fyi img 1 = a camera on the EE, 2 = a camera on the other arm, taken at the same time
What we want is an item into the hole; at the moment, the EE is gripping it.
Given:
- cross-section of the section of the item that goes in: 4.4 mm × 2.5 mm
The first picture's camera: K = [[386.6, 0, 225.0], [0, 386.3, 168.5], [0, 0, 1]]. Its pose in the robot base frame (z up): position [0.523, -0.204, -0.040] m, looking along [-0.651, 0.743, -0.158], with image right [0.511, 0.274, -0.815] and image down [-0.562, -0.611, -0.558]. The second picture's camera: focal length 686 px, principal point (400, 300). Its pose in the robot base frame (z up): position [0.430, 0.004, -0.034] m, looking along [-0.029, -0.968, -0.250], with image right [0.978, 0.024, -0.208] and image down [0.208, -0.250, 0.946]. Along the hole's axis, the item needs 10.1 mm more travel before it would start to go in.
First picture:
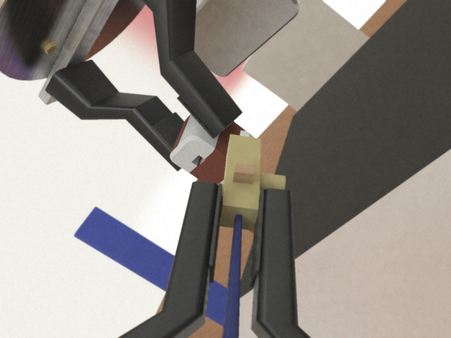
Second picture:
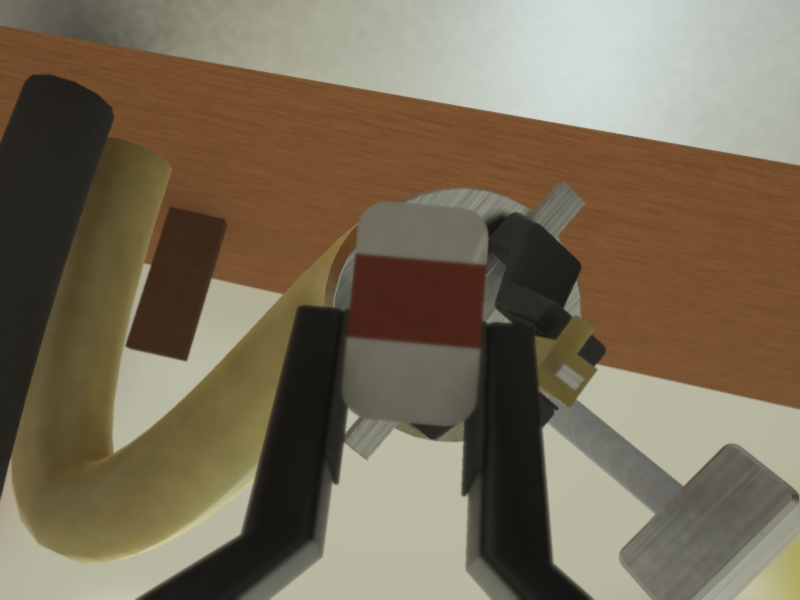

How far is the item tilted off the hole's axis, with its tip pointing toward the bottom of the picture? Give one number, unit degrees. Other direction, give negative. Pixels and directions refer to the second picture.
7

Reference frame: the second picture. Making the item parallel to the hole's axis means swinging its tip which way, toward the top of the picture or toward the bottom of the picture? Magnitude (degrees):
7 degrees up

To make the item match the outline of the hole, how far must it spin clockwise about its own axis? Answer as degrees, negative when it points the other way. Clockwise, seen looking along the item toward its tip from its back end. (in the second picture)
31

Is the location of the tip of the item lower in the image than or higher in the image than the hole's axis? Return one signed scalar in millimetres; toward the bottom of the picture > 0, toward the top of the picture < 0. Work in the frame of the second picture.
2.2

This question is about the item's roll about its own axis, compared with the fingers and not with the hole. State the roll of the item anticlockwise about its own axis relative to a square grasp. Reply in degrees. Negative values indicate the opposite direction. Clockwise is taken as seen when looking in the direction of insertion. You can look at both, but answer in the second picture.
-4
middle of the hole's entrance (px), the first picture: (198, 160)
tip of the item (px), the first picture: (243, 136)
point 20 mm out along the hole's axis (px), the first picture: (184, 202)
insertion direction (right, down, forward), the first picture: [0.18, -0.67, 0.72]
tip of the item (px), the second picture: (570, 376)
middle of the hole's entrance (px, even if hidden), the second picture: (412, 360)
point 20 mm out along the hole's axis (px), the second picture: (410, 366)
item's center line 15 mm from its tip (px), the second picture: (552, 369)
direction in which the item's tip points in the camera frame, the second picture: [-0.02, -0.02, -1.00]
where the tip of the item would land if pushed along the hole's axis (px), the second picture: (585, 375)
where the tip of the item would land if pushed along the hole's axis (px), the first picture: (248, 116)

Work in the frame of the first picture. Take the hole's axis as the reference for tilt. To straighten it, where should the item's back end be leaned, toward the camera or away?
It should be leaned toward the camera.

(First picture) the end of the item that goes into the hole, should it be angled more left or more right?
right
